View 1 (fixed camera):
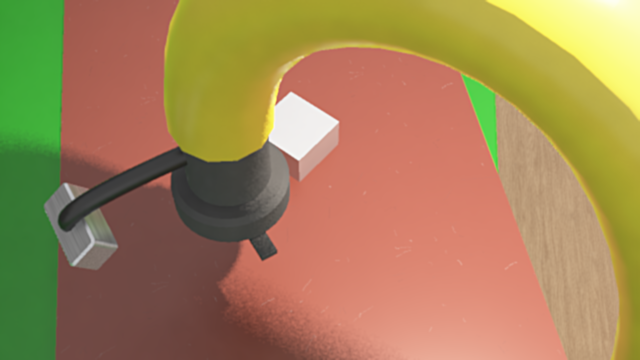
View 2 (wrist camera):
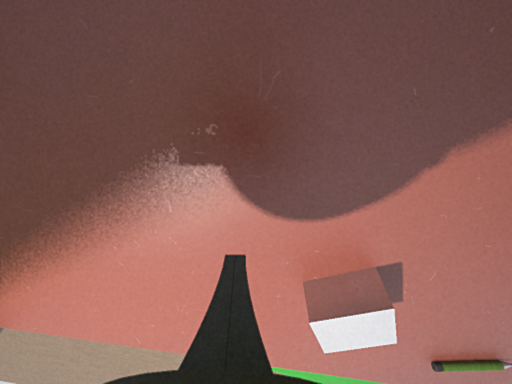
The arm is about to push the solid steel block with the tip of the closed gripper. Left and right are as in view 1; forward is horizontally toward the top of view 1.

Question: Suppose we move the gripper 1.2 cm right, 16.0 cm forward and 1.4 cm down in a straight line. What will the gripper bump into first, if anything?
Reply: The solid steel block
